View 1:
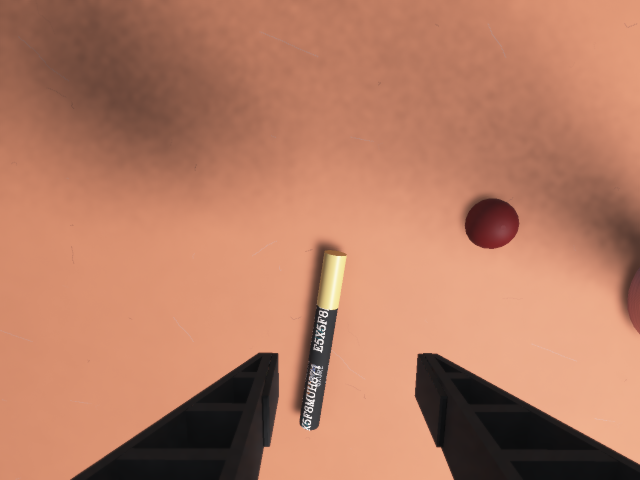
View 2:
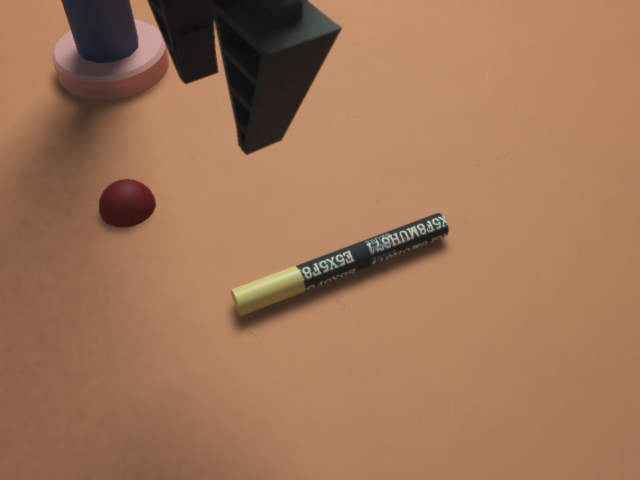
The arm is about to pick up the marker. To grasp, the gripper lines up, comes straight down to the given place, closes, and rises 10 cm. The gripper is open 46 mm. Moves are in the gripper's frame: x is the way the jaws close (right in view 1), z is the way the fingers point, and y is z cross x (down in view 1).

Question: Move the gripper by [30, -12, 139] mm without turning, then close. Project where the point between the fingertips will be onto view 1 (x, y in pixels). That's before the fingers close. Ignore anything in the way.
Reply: [374, 249]

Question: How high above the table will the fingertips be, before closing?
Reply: 6 mm

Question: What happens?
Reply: A finger hits the marker on the way in.

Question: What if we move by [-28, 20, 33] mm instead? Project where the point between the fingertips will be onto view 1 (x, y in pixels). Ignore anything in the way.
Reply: [275, 371]

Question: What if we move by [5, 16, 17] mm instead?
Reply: [356, 386]
